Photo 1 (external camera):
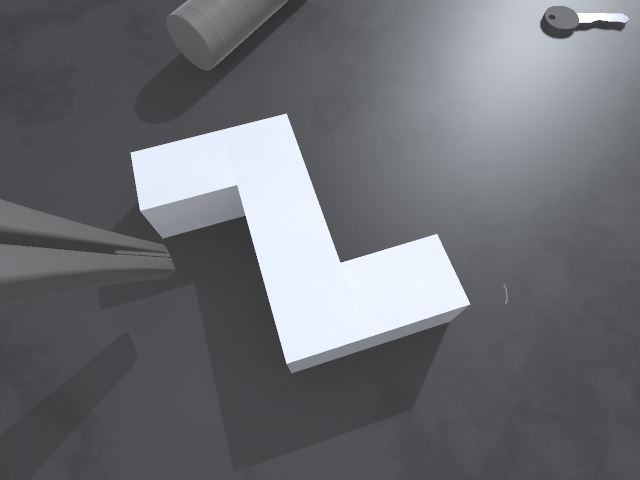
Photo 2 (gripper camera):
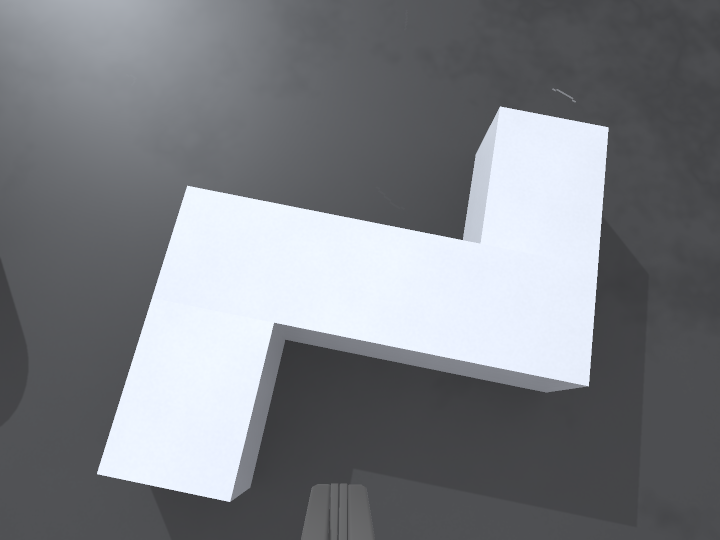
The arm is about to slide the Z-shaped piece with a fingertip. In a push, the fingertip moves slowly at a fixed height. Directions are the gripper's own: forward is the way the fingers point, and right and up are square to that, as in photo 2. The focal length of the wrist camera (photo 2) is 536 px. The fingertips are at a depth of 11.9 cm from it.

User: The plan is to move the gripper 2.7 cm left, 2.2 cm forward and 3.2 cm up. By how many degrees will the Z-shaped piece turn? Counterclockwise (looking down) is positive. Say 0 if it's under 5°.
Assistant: -16
